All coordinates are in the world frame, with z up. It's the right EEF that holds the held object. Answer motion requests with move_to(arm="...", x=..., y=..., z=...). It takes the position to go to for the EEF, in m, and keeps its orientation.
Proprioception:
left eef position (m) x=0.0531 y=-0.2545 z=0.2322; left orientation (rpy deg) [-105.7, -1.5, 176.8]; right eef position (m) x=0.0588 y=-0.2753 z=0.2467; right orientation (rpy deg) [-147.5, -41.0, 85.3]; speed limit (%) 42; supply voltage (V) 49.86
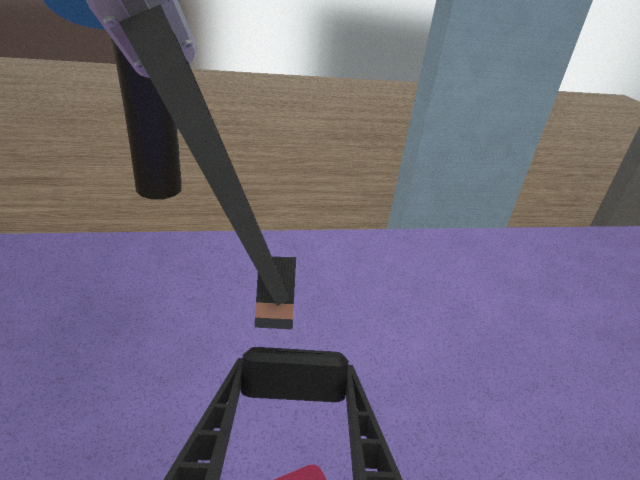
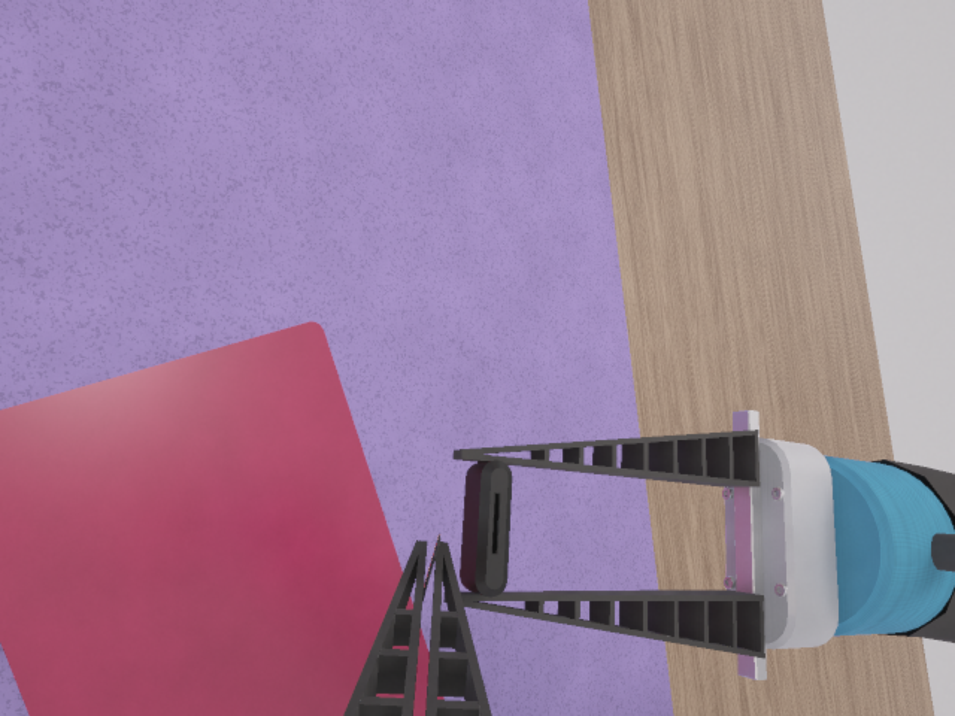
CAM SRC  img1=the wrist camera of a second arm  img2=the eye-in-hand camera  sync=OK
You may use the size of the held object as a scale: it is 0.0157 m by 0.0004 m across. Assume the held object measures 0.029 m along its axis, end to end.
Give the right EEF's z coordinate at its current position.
0.2467

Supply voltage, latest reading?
49.86 V

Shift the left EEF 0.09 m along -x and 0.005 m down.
move_to(arm="left", x=-0.0369, y=-0.2545, z=0.2272)
